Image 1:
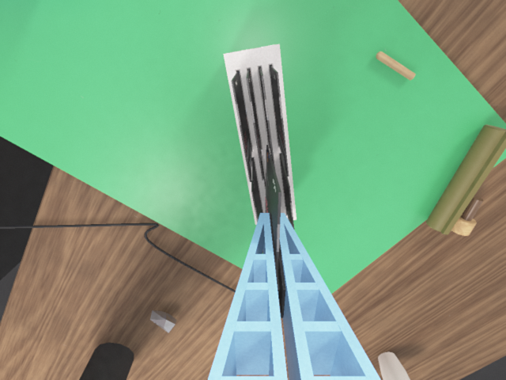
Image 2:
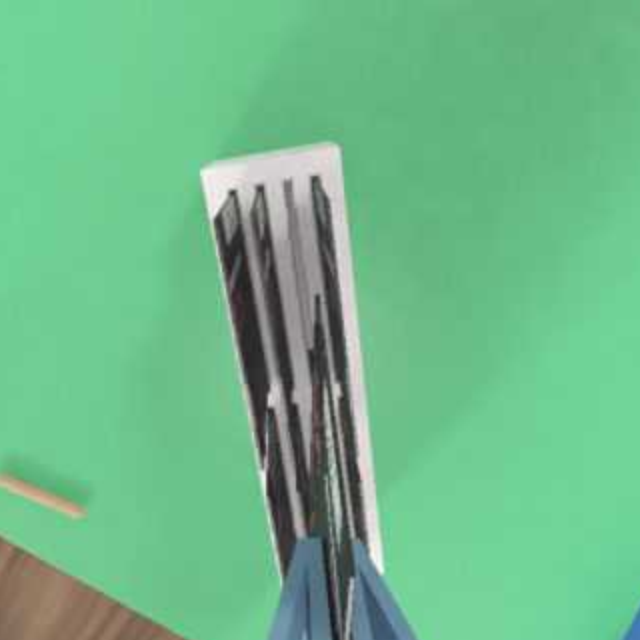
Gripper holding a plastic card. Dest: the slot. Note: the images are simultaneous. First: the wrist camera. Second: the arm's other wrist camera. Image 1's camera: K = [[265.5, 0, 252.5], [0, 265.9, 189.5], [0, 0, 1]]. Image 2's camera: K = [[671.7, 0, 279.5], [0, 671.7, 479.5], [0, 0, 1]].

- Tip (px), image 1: x=266, y=186
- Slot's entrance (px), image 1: x=266, y=188
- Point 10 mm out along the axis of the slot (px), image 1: x=267, y=194
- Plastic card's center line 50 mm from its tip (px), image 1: x=270, y=220
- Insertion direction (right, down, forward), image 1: [0.00, -0.47, 0.88]
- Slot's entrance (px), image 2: x=301, y=289
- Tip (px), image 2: x=313, y=400
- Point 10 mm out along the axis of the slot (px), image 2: x=303, y=298
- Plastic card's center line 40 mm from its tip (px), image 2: x=322, y=505
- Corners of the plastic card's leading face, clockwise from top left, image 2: x=315, y=299, x=319, y=299, x=312, y=484, x=309, y=484
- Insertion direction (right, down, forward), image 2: [0.00, -0.47, 0.88]
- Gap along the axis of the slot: 33.0 mm
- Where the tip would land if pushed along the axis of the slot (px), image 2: x=308, y=358
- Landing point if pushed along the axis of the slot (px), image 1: x=264, y=166
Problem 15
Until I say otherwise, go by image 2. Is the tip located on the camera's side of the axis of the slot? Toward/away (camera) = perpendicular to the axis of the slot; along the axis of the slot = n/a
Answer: No
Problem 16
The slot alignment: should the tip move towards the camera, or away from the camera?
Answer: Towards
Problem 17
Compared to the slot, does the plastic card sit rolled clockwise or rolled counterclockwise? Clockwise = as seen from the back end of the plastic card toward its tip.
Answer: Clockwise
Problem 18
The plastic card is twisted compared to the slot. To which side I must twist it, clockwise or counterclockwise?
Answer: Counterclockwise
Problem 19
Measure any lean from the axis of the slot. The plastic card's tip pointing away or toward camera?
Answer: toward
